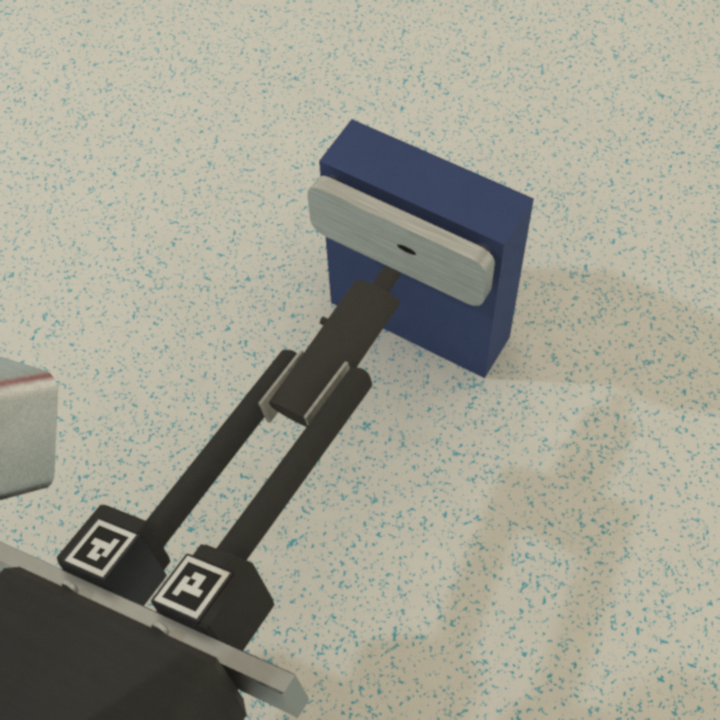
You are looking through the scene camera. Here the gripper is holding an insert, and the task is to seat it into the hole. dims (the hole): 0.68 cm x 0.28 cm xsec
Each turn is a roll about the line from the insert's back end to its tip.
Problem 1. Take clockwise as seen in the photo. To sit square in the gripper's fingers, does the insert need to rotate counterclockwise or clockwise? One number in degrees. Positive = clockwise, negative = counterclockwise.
-20

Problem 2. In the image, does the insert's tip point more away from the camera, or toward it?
away
